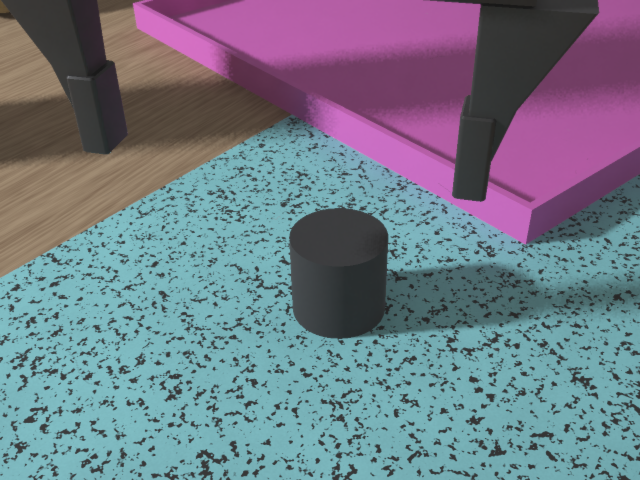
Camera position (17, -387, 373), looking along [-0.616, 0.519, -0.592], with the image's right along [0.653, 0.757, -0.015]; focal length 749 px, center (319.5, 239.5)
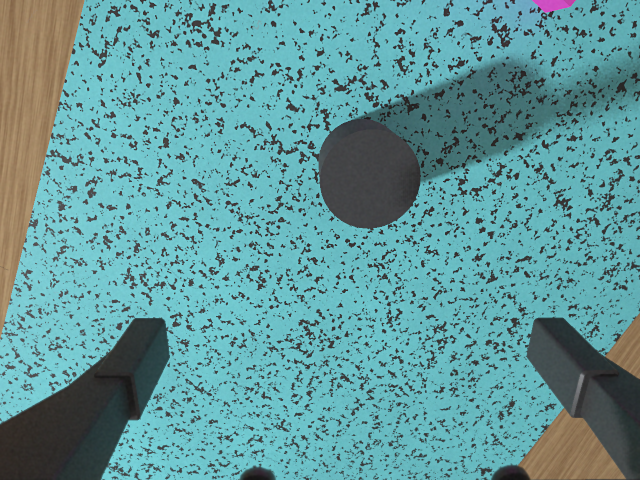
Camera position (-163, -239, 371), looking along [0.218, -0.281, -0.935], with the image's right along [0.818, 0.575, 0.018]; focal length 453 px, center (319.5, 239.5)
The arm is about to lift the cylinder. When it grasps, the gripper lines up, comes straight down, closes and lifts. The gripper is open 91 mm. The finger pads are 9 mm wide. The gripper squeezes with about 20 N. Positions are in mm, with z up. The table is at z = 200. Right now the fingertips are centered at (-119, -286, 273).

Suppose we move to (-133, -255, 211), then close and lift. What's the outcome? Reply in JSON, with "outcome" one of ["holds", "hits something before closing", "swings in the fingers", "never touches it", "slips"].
{"outcome": "holds"}

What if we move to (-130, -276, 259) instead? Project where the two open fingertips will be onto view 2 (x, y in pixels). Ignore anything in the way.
(163, 259) and (501, 260)

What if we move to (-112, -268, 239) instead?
(246, 245) and (534, 246)

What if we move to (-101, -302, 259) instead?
(209, 376) and (511, 375)

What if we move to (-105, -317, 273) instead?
(158, 443) and (486, 441)
